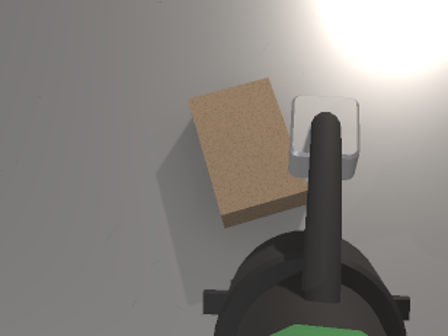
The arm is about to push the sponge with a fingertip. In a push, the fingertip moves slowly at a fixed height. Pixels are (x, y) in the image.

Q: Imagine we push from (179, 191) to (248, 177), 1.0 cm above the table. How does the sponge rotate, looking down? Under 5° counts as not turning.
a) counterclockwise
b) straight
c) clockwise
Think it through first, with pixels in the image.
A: In the image, it goes mostly right.
The center of mass is at (246, 151).
The push's line passes below the center of mass.
Pushing right, below the center of mass, turns it counterclockwise.
Answer: a
